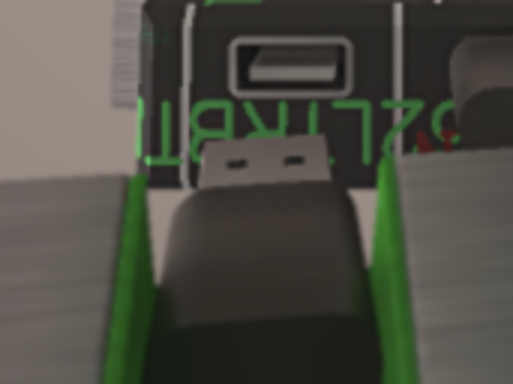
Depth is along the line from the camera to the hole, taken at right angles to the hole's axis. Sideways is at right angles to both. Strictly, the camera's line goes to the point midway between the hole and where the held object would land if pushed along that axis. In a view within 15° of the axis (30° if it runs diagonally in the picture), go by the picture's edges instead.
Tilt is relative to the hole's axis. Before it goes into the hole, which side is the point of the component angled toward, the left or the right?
It's angled toward the left.

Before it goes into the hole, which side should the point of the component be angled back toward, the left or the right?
It should be angled back toward the right.

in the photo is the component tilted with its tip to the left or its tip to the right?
left

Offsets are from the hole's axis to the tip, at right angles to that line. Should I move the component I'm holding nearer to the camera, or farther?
I should move it nearer.
